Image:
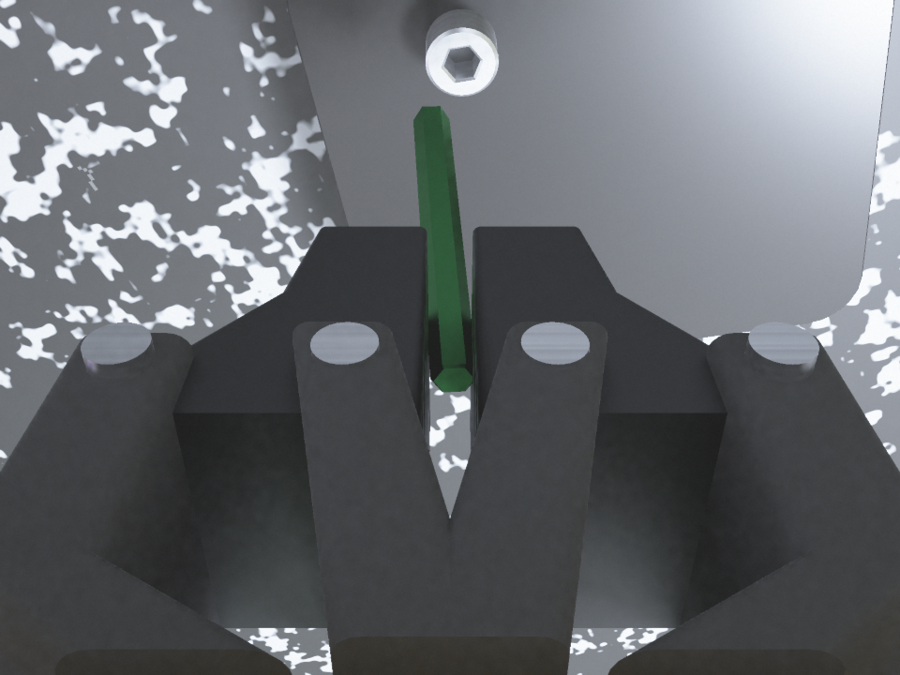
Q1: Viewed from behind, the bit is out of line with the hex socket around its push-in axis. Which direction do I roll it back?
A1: Counterclockwise

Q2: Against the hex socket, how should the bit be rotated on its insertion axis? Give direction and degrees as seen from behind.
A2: Anticlockwise 10°

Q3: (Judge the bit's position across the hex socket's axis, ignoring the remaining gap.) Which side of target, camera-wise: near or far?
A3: Far.

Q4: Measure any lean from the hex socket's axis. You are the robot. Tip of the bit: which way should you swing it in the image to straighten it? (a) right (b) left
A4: a

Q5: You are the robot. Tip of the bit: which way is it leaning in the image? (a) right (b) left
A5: b

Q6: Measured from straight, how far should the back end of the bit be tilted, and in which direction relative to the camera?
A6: 6°, toward the camera

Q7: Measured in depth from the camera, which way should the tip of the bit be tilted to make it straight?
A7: Away from the camera

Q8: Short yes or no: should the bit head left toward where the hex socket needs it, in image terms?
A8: No

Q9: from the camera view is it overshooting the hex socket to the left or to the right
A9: to the left

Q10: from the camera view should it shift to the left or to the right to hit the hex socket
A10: to the right
